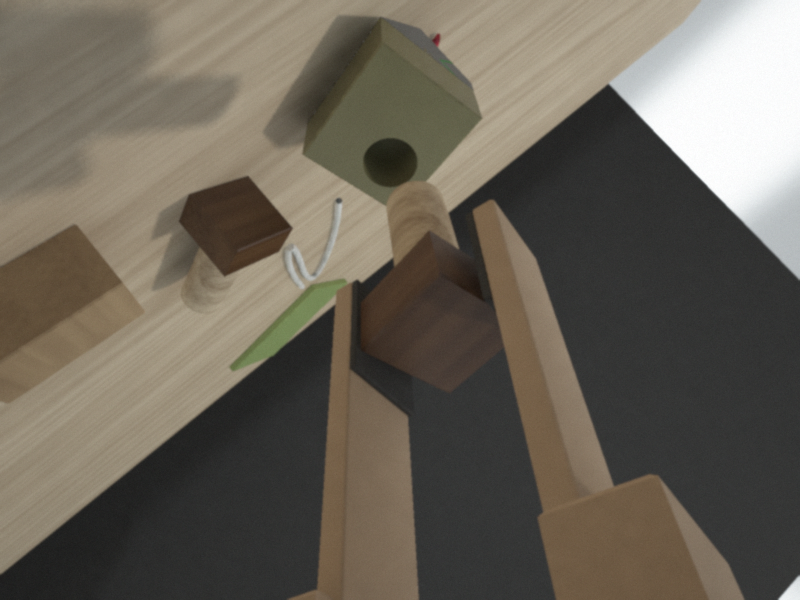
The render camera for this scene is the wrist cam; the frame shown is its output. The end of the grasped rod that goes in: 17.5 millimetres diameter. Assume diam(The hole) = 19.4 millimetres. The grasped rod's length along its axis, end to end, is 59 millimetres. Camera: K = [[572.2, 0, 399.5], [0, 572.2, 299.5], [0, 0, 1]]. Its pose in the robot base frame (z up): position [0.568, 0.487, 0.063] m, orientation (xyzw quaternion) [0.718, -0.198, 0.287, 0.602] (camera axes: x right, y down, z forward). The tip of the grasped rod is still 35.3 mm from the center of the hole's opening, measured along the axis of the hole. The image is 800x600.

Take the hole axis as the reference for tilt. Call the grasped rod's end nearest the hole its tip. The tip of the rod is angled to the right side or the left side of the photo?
It is angled to the left side.
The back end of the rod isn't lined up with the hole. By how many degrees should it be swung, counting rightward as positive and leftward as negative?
-3°
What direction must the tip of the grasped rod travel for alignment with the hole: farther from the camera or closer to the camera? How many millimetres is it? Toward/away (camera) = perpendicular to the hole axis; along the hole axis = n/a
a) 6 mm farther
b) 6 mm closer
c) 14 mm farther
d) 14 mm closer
a
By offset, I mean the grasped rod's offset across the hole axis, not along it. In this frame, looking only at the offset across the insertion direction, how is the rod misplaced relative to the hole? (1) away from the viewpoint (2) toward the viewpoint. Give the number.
2
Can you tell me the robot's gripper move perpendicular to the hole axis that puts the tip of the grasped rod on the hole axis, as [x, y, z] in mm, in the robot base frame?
[-7.1, -5.2, -1.1]
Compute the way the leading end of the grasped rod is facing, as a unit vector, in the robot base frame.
[0.47, -0.63, -0.63]
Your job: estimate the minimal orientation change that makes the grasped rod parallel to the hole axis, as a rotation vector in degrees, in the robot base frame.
[1, -2, 3]
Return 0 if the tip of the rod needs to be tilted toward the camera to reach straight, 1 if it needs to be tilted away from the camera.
0
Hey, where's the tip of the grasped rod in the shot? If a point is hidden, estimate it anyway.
[414, 203]
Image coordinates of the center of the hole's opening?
[390, 163]
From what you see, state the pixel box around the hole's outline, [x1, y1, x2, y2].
[362, 137, 417, 187]
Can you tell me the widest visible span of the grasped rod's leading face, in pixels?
45 px
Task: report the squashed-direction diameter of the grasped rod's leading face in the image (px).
39 px
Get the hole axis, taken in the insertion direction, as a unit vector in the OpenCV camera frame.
[-0.04, -0.68, 0.74]
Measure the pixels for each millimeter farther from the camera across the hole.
2.6
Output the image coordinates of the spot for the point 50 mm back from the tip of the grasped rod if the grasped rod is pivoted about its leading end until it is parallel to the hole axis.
[427, 321]
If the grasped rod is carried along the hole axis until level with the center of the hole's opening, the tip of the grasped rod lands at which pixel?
[408, 147]
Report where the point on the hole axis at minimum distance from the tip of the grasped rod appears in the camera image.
[393, 221]
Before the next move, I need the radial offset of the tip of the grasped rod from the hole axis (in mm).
9 mm
